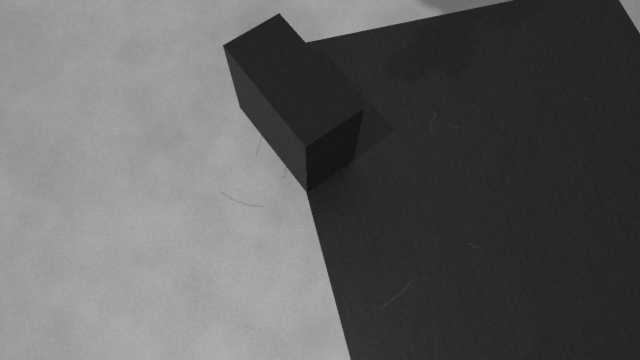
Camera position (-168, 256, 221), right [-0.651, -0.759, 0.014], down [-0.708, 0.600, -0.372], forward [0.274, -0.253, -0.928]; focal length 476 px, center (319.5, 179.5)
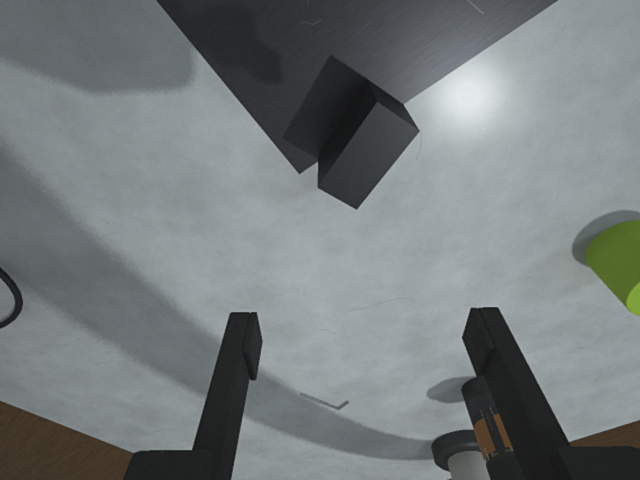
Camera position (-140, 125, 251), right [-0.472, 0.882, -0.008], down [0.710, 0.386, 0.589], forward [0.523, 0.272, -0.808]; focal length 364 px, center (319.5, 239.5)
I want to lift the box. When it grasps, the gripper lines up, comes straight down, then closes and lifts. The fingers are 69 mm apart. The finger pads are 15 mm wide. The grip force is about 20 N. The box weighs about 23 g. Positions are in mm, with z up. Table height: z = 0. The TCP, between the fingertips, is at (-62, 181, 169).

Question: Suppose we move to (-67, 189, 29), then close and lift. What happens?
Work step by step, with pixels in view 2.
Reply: Open fingertips: (304, 157) and (411, 154)
Their height above the table: 29 mm
Way in: clear.
The fingers overlap it by 23 mm from their tips.
Width at the pads: 43 mm
Once gripped, the pads press on it about 5° from head-on.
Weight: about 23 g
Center of mass: (362, 144), 8 mm horizontally from the middle of where it's gripped
The pads can hold that.
Answer: It's held firmly, and lifts cleanly.

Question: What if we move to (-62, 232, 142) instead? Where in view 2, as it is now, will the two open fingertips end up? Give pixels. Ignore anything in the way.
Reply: (376, 316) and (537, 313)

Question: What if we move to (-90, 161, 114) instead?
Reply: (259, 166) and (430, 161)
